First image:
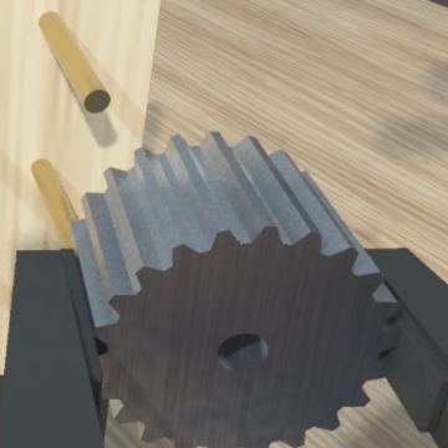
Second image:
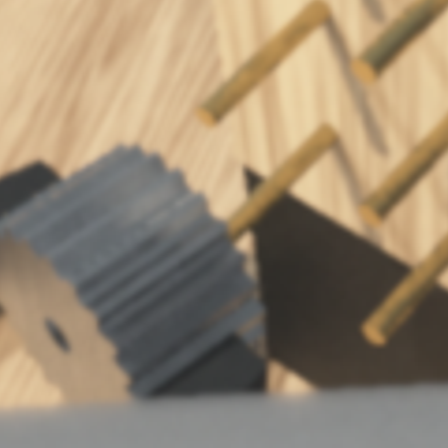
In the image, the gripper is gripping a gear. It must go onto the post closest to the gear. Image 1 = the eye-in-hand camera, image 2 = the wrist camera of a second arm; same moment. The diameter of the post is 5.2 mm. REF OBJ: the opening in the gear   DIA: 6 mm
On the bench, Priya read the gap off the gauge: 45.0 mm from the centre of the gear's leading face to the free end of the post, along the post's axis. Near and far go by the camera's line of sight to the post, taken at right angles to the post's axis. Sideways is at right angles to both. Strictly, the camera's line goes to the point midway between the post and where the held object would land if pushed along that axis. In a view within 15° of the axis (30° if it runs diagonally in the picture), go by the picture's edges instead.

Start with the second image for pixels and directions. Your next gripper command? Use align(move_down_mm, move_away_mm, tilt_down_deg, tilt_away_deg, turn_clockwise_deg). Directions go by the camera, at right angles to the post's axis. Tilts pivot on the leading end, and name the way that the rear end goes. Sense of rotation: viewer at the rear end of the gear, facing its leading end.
align(0.3, 1.8, 10, 0, 0)
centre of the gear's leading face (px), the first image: (194, 243)
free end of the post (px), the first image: (97, 101)
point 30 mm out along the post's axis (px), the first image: (152, 193)
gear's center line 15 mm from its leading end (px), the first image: (222, 308)
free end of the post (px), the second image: (363, 72)
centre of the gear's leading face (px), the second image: (183, 248)
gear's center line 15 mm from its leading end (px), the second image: (104, 303)
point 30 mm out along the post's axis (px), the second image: (245, 189)
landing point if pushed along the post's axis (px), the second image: (366, 66)
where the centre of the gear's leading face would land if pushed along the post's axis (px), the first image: (101, 93)
